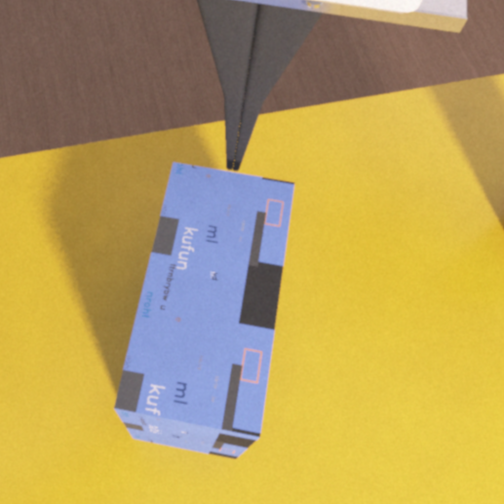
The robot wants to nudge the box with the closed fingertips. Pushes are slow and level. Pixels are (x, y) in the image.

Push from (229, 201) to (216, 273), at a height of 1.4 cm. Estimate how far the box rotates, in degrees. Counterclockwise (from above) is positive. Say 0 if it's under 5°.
0
